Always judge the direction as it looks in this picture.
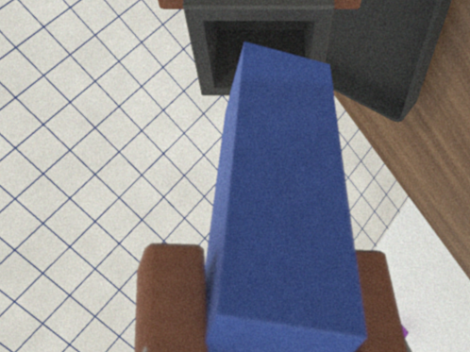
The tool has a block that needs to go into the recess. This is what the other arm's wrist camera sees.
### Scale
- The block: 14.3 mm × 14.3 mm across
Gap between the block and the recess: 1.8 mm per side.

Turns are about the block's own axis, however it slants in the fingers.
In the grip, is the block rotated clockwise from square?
No
